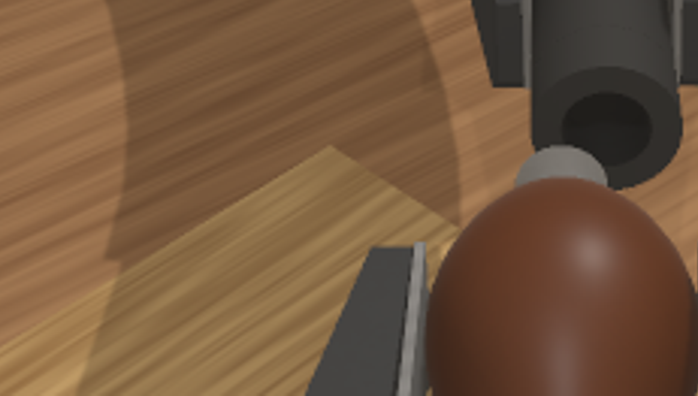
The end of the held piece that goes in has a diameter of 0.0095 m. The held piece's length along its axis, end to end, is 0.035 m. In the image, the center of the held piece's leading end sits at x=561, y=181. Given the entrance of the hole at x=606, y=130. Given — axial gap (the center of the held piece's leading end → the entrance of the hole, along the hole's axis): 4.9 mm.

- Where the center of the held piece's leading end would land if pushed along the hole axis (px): x=560, y=150
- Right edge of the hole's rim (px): x=652, y=128
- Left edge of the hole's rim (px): x=560, y=131
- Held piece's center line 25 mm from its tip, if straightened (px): x=563, y=375
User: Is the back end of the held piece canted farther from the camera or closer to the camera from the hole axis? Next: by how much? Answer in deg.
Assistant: 0.0°
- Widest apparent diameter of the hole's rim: 91 px
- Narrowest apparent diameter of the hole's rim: 74 px
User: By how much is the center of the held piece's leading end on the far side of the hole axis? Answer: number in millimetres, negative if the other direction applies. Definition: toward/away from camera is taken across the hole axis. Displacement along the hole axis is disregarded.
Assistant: 2.5
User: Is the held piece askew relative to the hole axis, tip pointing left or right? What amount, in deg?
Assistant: 0.0°
